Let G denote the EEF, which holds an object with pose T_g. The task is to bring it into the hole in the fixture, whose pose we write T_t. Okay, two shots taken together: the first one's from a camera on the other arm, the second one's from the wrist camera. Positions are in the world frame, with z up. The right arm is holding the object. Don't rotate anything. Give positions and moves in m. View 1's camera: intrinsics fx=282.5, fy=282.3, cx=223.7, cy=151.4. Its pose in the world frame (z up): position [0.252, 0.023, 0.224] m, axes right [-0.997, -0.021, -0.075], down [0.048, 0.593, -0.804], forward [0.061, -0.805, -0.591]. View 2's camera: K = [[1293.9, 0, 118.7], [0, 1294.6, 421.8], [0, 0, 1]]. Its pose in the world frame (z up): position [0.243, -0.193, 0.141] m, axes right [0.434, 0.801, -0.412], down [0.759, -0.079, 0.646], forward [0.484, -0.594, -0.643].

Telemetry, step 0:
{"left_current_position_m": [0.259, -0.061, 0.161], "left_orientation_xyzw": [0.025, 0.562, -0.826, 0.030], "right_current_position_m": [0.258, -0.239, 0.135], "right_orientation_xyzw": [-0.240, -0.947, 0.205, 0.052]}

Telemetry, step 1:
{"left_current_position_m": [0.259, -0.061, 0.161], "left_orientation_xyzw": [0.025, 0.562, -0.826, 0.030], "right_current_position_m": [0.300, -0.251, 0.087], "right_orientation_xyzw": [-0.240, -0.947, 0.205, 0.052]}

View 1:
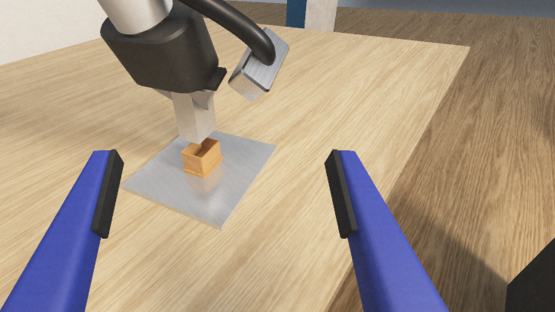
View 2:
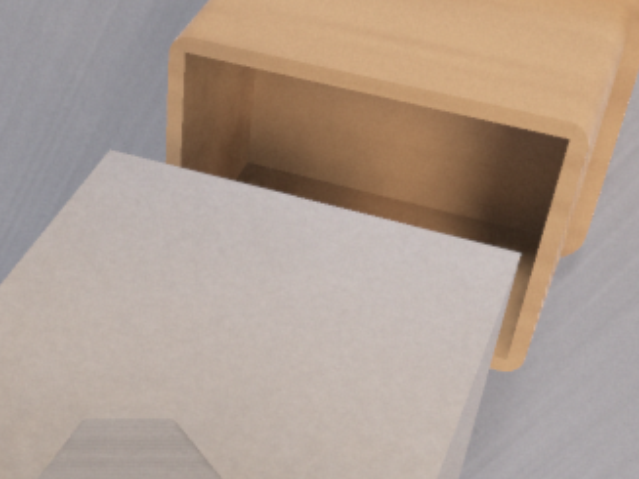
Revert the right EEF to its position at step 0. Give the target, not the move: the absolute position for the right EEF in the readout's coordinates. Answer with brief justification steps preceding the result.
Now at [0.300, -0.251, 0.087]
Move by [-0.042, 0.012, 0.048]
x: 0.300 - 0.042 = 0.258
y: -0.251 + 0.012 = -0.239
z: 0.087 + 0.048 = 0.135
So: [0.258, -0.239, 0.135]
